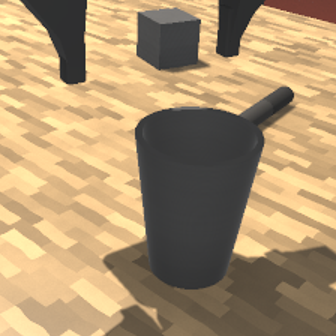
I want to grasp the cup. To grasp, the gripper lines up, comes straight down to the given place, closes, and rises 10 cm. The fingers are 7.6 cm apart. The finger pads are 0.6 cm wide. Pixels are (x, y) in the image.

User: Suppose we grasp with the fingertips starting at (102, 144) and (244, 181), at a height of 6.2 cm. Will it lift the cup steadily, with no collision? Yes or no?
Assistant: No
